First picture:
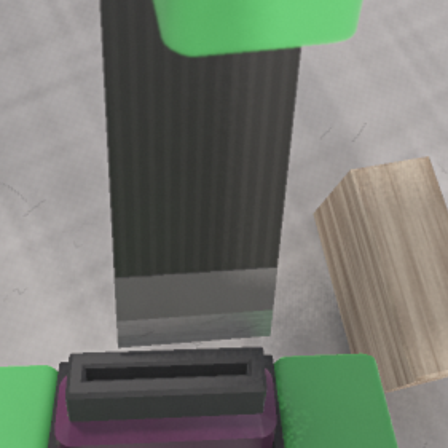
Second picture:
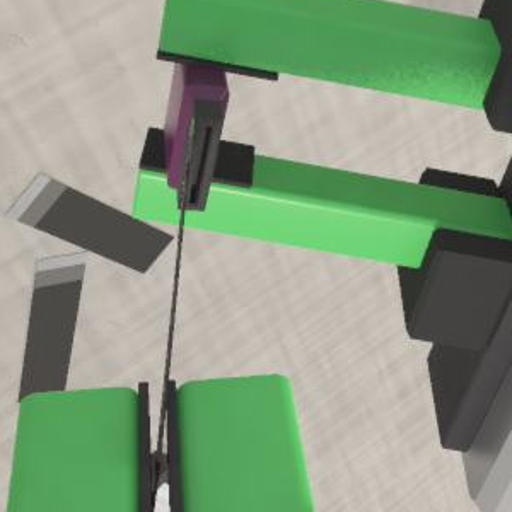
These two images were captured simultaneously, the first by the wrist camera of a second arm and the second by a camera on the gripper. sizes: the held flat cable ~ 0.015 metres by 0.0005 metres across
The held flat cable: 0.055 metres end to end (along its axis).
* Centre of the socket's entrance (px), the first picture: [167, 370]
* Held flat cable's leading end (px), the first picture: [194, 340]
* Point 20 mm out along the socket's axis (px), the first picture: [167, 246]
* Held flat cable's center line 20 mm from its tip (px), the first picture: [199, 191]
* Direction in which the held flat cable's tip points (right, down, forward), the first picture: [-0.05, 0.84, 0.54]
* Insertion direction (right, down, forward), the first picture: [-0.06, 0.77, 0.64]
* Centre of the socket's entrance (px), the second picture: [200, 167]
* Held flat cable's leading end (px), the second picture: [188, 157]
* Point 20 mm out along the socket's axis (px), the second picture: [210, 261]
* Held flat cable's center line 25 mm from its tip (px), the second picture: [176, 279]
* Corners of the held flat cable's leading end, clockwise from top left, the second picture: [191, 119], [194, 119], [185, 193], [182, 193]
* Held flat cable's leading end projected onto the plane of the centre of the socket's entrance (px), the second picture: [187, 152]
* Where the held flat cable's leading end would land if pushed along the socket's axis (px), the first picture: [194, 345]

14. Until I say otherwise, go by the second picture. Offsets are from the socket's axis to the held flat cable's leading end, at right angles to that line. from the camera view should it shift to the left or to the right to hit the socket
to the right

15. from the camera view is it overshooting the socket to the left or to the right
to the left

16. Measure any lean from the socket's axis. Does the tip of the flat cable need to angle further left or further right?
Further left

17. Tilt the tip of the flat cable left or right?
Left

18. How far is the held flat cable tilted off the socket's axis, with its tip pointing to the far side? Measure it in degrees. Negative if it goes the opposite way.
+1

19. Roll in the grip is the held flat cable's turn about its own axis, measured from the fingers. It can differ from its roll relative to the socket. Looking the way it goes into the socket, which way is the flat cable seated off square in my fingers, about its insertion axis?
Clockwise

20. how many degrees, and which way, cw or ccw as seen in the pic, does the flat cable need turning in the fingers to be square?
6° ccw

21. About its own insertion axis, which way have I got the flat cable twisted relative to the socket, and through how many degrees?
Counterclockwise, through 3 degrees.

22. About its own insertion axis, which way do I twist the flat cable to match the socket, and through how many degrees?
Clockwise, through 3 degrees.

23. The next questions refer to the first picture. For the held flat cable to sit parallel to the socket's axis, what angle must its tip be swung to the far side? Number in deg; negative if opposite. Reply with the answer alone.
+7
